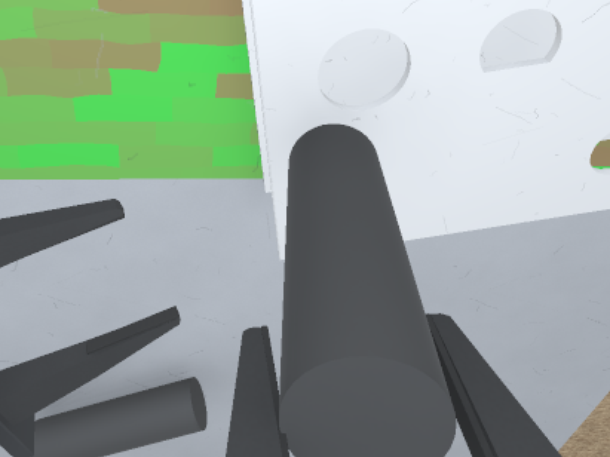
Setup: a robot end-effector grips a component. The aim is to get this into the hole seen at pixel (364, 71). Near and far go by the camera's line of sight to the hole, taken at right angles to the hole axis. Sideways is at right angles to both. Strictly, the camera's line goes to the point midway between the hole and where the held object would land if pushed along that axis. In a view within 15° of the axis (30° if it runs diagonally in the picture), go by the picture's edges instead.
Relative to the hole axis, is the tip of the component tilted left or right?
Right
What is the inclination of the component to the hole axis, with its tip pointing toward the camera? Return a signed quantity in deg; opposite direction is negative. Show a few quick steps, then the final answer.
Tip at (333, 164)
50 mm back along its center line: (347, 279)
If it were straight, that would be at (392, 324)
The difference has a component of 47.7 px toward the camera
At about 3.25 px/mm, that's 47.7 / 3.25 = 14.7 mm
Its rear end leans asin(14.7 / 50) = 17° that way, so its tip points away from the camera
Answer: -17
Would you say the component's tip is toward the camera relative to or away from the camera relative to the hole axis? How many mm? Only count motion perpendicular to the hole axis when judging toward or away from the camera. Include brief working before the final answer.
Tip at (333, 164), hole at (364, 71)
Gap along the axis ≈ 10.5 mm
Pushed straight in, it lands at (324, 141)
Its miss has a component of 47.7 px away from the camera
Scale that way ≈ 2.93 px/mm
Offset = 47.7 / 2.93 = 16.3 mm
Answer: 16.3 mm away
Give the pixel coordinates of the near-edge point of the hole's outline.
(348, 34)
